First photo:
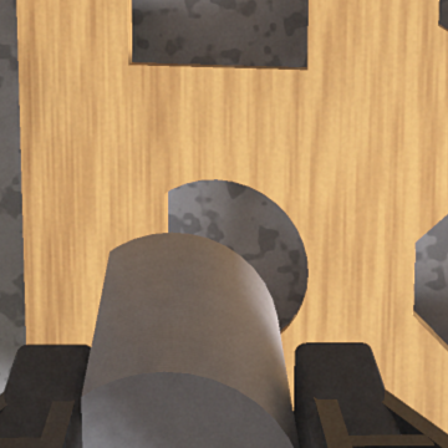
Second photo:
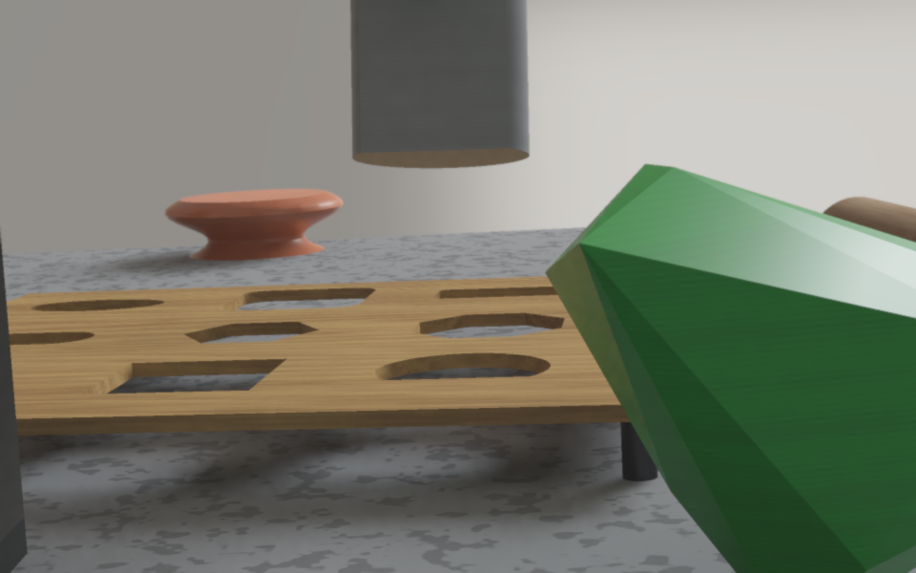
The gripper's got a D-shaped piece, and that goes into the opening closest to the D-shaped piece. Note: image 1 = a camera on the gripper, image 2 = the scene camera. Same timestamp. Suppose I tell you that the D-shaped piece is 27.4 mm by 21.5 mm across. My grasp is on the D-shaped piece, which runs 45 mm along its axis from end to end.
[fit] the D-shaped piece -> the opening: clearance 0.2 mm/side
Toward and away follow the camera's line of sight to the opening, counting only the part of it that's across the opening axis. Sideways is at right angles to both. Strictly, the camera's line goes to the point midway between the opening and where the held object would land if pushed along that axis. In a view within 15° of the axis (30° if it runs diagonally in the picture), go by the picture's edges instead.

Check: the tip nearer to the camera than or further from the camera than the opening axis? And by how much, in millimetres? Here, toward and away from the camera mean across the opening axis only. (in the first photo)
1 mm nearer
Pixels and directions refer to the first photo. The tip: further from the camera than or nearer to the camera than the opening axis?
Nearer
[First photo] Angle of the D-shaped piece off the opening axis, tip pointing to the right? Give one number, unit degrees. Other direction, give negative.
-10
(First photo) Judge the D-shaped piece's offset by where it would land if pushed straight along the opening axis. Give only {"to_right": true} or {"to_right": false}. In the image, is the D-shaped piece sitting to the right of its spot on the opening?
{"to_right": false}
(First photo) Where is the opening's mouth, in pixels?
(216, 268)
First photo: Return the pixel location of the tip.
(171, 334)
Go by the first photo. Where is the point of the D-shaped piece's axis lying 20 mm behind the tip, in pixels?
(169, 398)
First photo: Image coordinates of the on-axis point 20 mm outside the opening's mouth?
(192, 312)
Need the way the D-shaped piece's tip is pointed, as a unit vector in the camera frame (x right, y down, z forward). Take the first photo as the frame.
[-0.01, -0.21, 0.98]
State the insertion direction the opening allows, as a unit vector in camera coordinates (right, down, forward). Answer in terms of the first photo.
[0.17, -0.19, 0.97]
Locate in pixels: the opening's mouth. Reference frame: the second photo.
(461, 368)
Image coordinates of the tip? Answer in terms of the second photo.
(441, 157)
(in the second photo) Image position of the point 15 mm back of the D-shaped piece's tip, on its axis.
(439, 60)
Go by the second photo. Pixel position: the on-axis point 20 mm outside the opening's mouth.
(455, 241)
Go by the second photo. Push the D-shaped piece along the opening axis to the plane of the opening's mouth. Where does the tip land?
(451, 369)
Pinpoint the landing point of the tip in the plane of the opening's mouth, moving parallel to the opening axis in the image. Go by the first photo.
(216, 258)
